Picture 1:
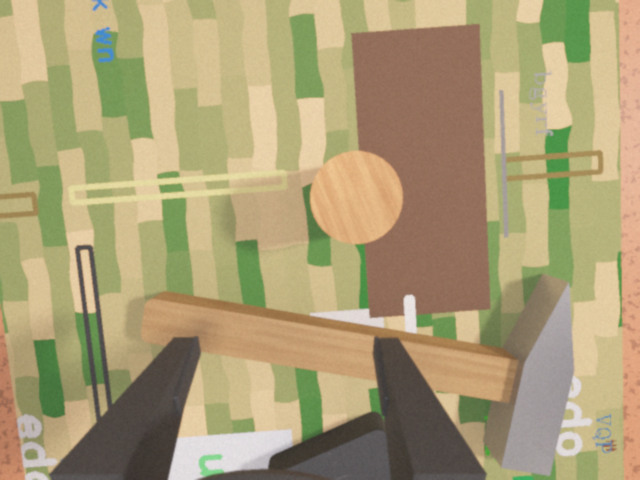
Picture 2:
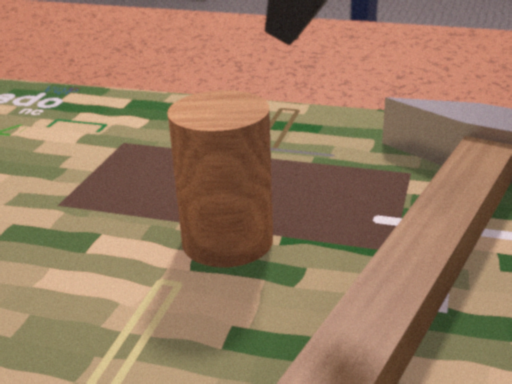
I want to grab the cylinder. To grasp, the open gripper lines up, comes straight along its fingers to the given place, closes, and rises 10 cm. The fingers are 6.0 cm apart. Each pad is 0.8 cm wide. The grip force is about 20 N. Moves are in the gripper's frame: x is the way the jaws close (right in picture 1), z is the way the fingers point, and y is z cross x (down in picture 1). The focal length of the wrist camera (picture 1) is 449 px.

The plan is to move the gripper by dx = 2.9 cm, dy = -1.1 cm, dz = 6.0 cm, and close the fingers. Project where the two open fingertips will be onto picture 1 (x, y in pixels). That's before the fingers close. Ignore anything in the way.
[292, 232] and [425, 233]

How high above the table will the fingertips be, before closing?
7.0 cm

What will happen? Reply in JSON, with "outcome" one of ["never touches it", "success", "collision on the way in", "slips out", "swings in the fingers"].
{"outcome": "never touches it"}
